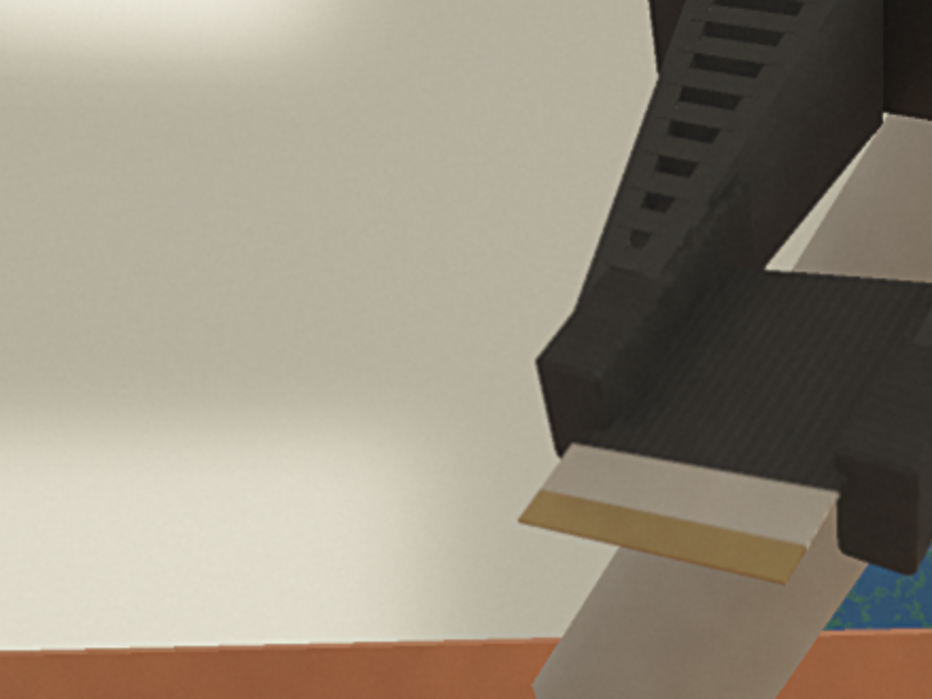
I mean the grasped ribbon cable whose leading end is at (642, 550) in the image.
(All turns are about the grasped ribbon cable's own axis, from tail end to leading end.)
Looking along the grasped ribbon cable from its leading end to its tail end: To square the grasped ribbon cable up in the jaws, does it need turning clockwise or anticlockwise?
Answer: Clockwise
